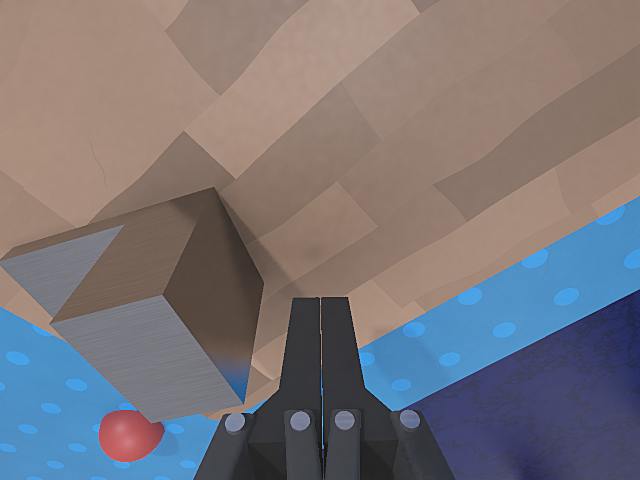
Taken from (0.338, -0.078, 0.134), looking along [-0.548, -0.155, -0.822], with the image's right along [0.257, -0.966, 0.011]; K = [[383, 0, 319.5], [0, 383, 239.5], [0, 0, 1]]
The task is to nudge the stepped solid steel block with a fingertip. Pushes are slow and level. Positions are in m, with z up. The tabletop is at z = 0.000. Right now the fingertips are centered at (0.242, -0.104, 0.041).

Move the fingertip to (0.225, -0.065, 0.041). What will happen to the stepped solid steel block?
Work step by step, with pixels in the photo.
The push goes from (320, 321) to (200, 334).
In the photo, it goes mostly left.
The center of mass is at (163, 293). Projected to the push's height, it's at (148, 325).
The push's line passes below the center of mass.
Pushing left, below the center of mass, turns it clockwise.
Answer: It slides, and turns clockwise by about 15° (seen from above).

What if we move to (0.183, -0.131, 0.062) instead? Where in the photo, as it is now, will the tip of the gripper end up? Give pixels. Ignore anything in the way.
(348, 474)

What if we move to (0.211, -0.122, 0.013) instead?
(340, 328)

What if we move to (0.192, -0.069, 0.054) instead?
(197, 421)

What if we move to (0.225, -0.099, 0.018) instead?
(297, 307)

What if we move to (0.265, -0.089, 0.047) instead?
(292, 274)

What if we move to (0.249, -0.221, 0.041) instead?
(618, 361)

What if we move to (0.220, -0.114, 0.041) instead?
(329, 365)
